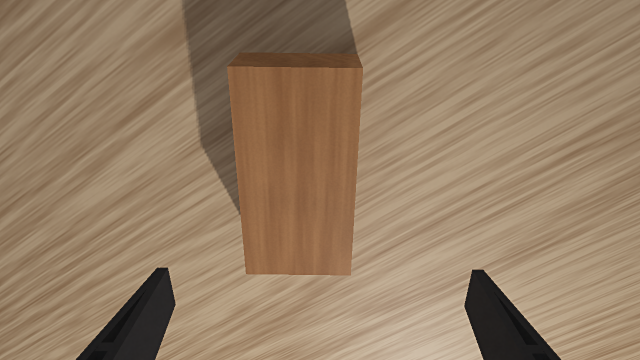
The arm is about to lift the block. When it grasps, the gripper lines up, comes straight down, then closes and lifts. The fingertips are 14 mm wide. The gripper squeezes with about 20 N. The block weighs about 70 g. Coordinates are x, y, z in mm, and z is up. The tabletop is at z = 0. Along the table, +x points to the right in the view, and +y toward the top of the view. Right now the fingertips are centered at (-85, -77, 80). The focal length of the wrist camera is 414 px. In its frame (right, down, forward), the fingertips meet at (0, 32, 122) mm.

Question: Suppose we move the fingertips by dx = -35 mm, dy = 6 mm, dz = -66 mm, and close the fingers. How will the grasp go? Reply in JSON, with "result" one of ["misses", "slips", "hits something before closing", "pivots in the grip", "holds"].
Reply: {"result": "hits something before closing"}

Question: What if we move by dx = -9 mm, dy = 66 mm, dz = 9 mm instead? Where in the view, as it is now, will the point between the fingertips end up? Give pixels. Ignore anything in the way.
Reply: (274, 64)

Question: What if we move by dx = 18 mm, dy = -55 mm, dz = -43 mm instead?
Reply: (361, 316)

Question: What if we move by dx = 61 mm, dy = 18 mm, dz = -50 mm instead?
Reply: (479, 161)

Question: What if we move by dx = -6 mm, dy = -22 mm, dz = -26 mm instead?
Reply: (304, 284)
